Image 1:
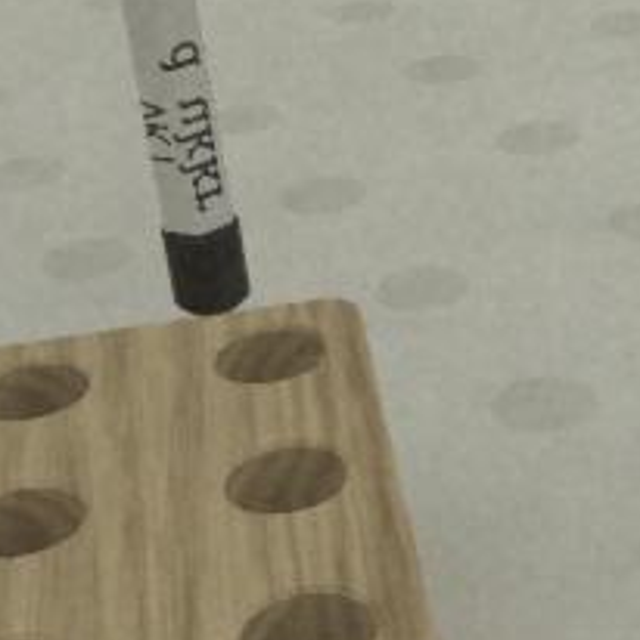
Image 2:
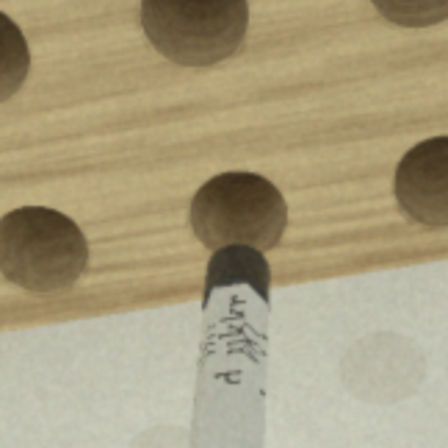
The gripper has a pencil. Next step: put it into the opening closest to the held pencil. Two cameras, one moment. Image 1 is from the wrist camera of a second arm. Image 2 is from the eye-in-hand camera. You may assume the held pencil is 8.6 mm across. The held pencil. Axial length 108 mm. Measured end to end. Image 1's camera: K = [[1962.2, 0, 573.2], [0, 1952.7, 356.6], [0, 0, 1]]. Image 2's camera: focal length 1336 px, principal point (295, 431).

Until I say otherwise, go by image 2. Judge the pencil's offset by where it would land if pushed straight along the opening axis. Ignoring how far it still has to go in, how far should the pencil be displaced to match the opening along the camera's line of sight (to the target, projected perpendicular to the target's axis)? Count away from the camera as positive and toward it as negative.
+5 mm
